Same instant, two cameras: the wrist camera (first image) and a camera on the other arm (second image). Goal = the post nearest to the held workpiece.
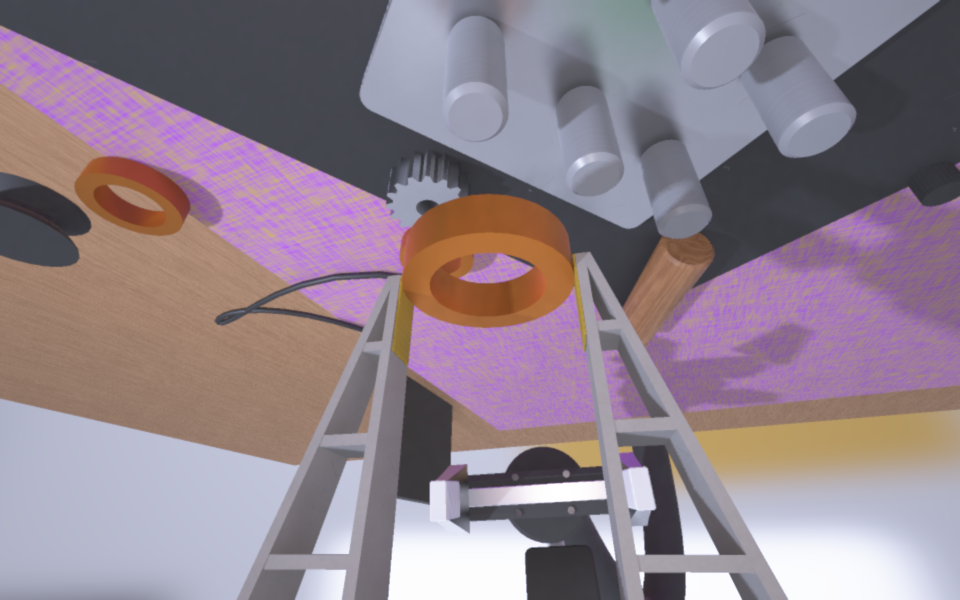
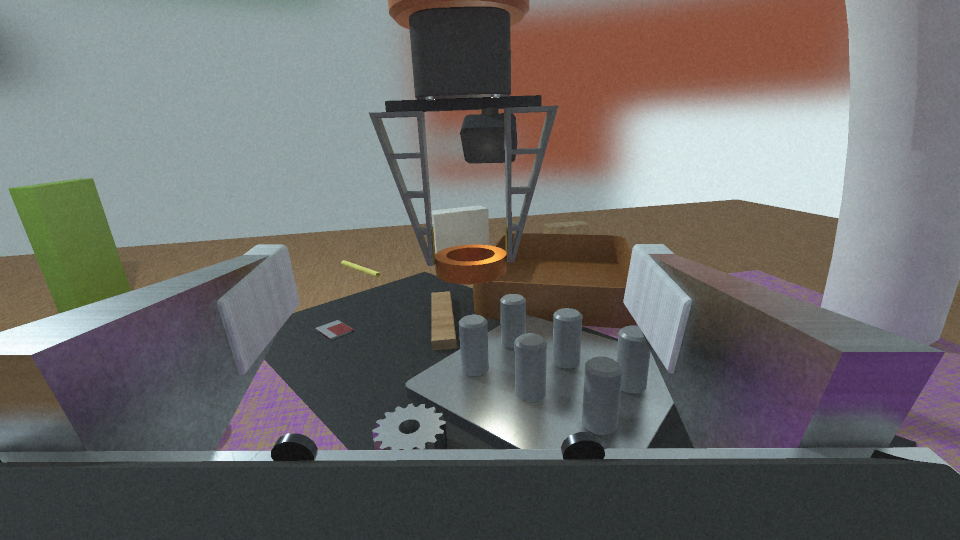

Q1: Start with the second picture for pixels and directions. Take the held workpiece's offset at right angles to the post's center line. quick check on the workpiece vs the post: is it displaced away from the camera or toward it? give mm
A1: toward the camera, 14.4 mm
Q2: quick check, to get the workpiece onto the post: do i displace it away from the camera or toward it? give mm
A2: away from the camera, 14.4 mm
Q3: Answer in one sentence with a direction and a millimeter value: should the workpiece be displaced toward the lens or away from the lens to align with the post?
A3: It should be displaced 14.4 mm away from the lens.
